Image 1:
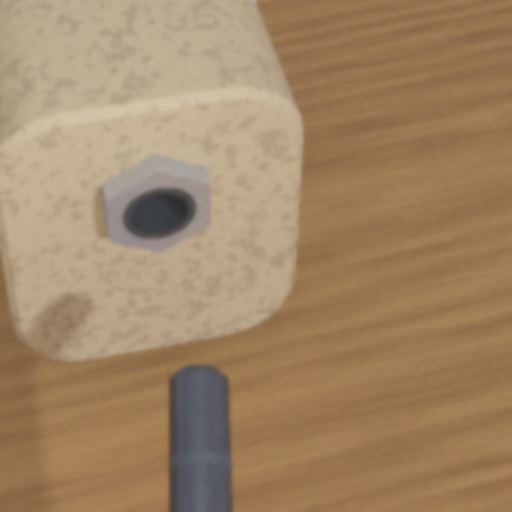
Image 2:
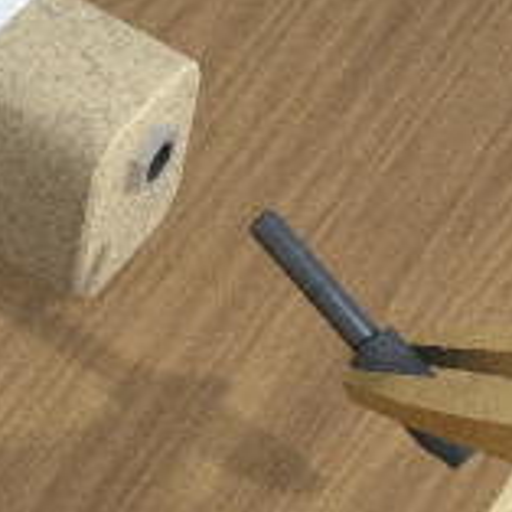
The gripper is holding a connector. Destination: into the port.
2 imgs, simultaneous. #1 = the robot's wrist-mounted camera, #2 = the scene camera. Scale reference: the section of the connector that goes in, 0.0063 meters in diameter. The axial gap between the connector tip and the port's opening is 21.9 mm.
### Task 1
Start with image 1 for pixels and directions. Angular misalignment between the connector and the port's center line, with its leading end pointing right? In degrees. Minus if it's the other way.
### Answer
13
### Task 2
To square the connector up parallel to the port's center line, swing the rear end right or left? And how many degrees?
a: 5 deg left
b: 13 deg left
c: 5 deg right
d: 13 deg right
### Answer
d
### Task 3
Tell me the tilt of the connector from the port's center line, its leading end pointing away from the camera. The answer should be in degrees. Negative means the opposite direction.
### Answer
-15
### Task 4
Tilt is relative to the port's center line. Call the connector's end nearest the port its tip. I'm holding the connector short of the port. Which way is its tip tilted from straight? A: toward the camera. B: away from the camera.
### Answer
A
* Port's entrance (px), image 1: (159, 213)
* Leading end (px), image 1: (198, 371)
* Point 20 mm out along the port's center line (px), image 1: (195, 355)
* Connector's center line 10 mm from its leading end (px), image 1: (200, 470)
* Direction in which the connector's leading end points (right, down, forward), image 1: [0.00, -0.82, 0.58]
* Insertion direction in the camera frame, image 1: [-0.19, -0.60, 0.77]
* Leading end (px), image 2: (259, 218)
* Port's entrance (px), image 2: (159, 161)
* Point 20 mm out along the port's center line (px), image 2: (250, 212)
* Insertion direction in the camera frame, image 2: [-0.80, -0.43, 0.43]
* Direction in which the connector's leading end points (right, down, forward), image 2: [-0.62, -0.71, 0.34]
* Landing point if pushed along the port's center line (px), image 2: (159, 161)
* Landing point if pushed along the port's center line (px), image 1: (159, 213)
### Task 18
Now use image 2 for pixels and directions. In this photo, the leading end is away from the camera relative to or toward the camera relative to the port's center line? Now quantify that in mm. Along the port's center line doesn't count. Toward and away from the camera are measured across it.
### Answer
0.0 mm
